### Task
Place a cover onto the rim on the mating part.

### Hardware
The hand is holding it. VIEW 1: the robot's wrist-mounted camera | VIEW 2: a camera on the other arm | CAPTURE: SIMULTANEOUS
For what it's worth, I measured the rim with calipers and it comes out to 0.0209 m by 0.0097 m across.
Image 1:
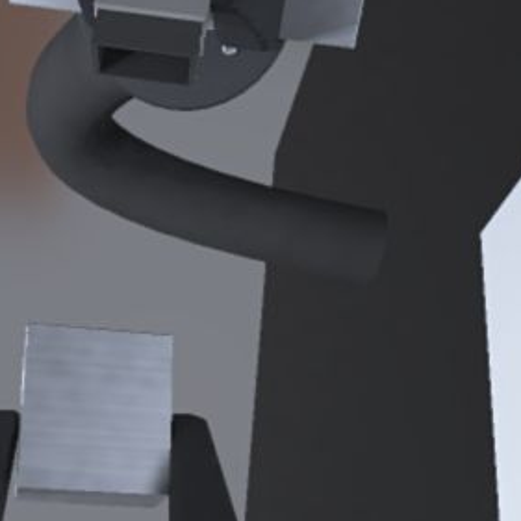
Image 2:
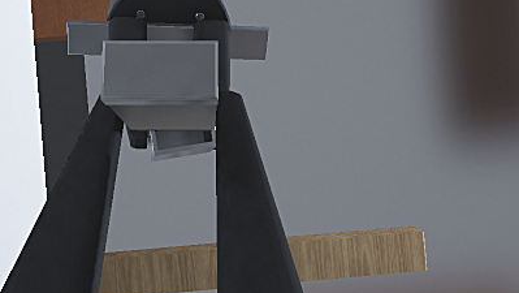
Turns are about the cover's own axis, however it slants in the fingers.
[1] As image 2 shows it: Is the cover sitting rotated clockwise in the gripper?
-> no
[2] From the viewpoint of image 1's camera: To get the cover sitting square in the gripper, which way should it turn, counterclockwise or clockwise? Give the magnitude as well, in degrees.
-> counterclockwise, 10°
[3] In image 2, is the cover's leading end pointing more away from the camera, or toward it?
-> toward
